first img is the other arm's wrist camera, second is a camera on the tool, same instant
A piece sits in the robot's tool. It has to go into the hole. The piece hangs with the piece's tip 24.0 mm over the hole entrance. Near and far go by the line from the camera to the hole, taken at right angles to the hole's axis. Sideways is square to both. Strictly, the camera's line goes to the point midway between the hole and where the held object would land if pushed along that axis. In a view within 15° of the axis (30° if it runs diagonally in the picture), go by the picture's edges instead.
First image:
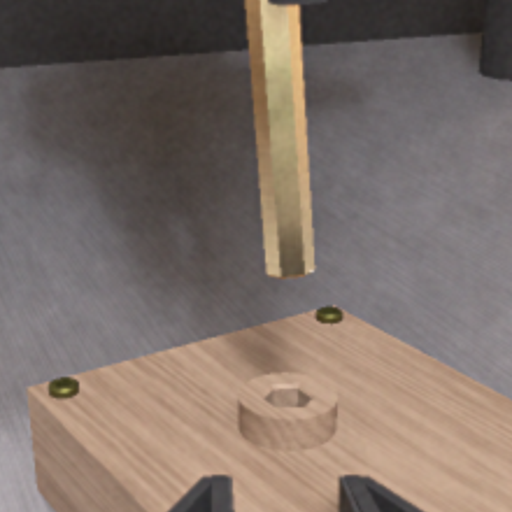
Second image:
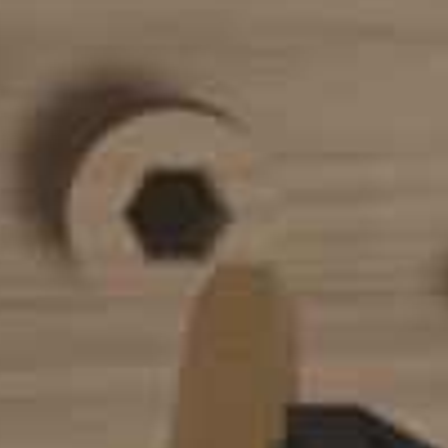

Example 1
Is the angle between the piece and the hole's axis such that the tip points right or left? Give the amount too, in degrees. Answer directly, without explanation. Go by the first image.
right, 5°
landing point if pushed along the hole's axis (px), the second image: (199, 233)
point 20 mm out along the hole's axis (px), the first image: (290, 290)
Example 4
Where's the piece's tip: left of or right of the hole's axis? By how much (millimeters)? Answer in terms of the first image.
0.0 mm
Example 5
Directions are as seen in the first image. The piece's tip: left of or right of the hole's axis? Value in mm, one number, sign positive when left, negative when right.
0.0
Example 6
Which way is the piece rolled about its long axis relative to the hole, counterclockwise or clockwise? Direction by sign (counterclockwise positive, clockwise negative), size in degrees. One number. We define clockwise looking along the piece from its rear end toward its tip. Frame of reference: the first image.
0
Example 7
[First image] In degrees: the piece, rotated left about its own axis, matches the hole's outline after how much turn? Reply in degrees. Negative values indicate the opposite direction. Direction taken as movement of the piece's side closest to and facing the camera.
0
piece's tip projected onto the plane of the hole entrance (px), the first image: (287, 402)
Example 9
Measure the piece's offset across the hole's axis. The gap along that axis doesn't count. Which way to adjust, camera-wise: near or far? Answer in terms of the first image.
Far.
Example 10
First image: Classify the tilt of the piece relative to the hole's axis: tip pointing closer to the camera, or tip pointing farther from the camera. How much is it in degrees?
closer, 9°
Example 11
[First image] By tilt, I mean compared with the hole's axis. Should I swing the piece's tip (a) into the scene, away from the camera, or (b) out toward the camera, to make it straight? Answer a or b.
a
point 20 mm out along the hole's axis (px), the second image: (209, 273)
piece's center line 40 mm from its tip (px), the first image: (272, 17)
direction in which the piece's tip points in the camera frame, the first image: [0.09, 0.95, 0.30]
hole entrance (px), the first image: (287, 395)
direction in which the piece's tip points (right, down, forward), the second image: [0.18, -0.18, 0.97]
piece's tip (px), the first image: (291, 274)
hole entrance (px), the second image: (174, 214)
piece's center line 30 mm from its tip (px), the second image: (236, 421)
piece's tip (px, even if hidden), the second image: (245, 307)
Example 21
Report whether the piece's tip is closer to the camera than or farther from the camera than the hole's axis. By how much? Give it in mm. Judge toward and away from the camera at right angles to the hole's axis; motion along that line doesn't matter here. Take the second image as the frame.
farther, 2.5 mm
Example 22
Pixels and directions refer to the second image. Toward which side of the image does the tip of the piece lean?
Right
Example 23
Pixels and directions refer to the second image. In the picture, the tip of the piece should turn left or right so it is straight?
left
